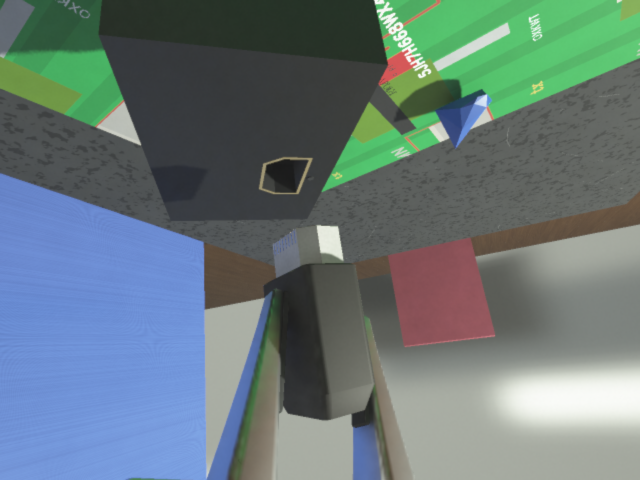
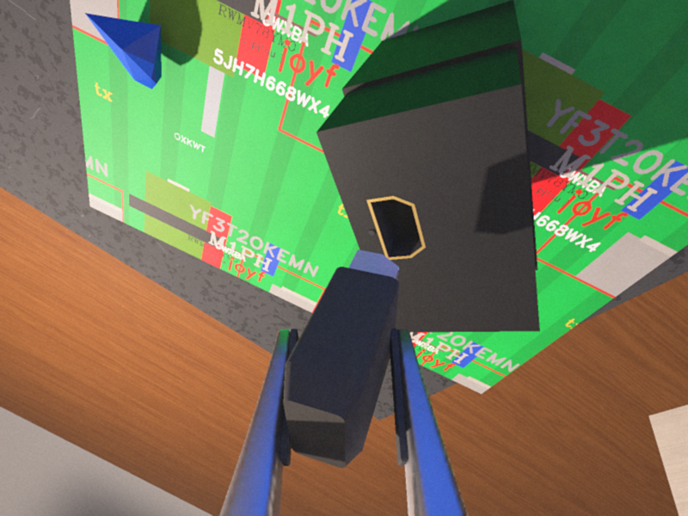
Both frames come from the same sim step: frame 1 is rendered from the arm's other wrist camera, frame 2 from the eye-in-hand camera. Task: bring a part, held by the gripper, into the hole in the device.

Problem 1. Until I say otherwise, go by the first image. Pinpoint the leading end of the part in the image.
(301, 236)

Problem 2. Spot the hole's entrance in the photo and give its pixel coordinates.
(283, 177)

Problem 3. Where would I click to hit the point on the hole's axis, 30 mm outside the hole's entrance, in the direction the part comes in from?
(291, 268)

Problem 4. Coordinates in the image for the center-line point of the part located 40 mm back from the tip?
(320, 379)

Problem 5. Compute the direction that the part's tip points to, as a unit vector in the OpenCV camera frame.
[-0.14, -0.95, 0.27]

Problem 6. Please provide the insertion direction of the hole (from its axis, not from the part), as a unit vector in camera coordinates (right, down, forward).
[-0.11, -0.94, 0.31]

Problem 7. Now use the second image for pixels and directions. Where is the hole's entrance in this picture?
(398, 229)

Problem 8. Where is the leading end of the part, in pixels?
(377, 282)

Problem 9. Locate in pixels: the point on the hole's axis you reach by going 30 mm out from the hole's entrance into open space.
(378, 294)

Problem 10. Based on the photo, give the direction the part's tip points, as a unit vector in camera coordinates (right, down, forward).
[0.32, -0.60, 0.73]

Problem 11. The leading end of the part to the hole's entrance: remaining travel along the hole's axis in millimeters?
21.5 mm

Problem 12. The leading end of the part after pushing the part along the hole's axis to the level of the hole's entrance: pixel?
(391, 238)

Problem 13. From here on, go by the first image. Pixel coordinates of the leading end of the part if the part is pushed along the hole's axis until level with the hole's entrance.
(294, 172)

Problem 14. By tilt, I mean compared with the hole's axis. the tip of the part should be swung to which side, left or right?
right

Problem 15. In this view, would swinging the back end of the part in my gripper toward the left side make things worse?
No

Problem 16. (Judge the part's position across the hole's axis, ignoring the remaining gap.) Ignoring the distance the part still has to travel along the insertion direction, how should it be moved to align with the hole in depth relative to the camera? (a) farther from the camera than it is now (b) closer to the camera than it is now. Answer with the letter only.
a

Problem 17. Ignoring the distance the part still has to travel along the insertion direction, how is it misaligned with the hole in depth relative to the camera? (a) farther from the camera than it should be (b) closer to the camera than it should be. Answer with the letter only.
b

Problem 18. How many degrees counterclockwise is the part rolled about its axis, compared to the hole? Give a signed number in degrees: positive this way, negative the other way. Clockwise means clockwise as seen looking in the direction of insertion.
-18

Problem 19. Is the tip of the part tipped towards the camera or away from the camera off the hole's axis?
Towards

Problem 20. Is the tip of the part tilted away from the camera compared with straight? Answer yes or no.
no

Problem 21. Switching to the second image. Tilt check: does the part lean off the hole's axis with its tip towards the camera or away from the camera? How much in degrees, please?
Away, 1°

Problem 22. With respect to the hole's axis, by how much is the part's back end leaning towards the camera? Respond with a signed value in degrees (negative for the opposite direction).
1

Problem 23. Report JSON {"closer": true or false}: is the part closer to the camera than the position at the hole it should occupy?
{"closer": false}

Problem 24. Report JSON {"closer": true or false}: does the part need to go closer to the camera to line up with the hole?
{"closer": true}
